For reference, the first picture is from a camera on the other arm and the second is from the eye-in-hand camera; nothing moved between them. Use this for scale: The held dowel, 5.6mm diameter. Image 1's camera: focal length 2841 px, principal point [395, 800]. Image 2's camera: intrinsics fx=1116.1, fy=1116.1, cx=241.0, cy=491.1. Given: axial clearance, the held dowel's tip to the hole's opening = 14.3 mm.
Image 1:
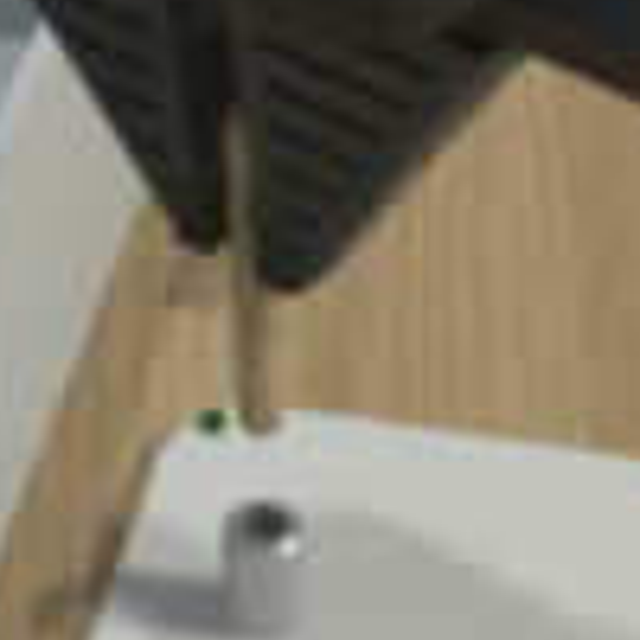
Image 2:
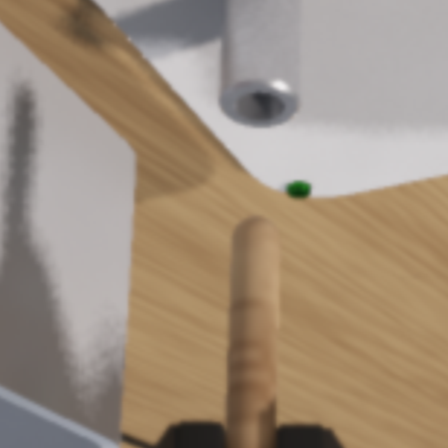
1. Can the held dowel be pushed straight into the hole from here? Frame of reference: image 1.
Yes. It's lined up and straight, so push it straight in.
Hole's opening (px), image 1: [262, 524]
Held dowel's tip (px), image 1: [260, 431]
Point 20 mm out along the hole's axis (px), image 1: [260, 392]
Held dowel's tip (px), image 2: [256, 218]
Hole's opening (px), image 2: [259, 107]
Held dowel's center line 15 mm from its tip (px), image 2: [253, 342]
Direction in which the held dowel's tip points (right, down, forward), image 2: [0.03, -0.97, 0.24]
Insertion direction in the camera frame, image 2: [0.03, -0.97, 0.24]
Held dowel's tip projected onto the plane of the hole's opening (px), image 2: [259, 107]
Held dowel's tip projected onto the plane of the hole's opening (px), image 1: [262, 524]
